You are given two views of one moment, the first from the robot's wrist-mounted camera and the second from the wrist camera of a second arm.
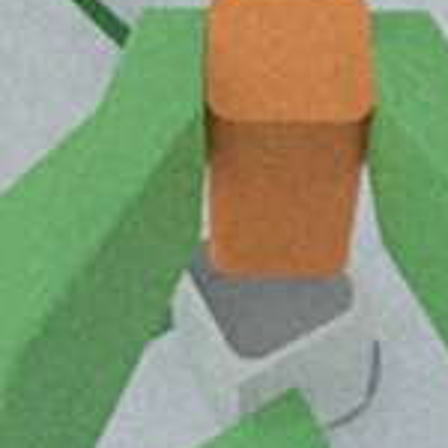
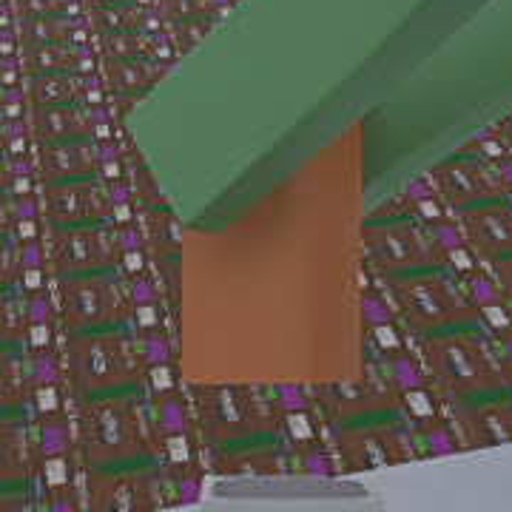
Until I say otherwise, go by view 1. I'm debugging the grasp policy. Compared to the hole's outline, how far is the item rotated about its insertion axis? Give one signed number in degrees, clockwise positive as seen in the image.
29°
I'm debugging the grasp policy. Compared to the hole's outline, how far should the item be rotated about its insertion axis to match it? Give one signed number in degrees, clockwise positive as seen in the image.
-29°
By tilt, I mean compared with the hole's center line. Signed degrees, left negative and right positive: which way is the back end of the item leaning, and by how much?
+2°
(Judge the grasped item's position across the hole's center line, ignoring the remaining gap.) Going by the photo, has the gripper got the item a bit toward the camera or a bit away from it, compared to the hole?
A bit away from the camera, 2.8 mm.
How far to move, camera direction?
2.8 mm toward the camera.
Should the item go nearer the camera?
Yes
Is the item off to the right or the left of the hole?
It's off to the right.
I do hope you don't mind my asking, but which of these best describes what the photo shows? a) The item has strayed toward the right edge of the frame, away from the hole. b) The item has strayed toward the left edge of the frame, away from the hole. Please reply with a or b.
a
